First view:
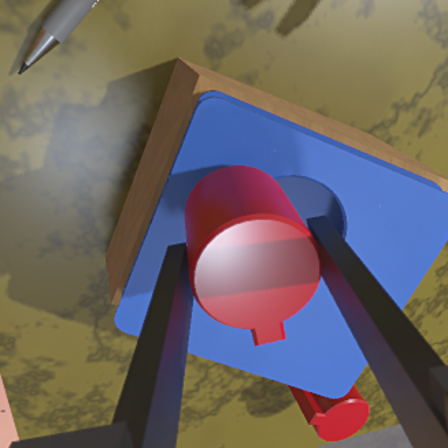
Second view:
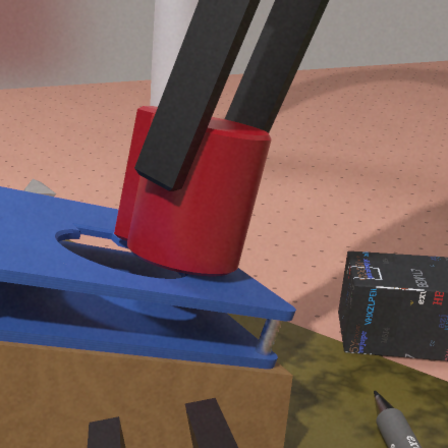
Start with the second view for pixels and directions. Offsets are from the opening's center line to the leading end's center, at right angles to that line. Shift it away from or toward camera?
Toward
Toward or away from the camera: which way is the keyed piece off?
Away from the camera
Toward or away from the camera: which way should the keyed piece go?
Toward the camera
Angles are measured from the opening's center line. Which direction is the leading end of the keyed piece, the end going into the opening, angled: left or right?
right
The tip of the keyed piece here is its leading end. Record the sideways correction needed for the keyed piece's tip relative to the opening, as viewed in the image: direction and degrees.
Left, 5°
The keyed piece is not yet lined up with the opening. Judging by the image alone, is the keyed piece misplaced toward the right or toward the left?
Toward the right
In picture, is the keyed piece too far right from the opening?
Yes
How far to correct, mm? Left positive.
18.9 mm
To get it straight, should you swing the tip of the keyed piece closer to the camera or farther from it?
closer
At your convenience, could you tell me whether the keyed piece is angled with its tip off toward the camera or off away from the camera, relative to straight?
Away
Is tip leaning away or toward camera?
away
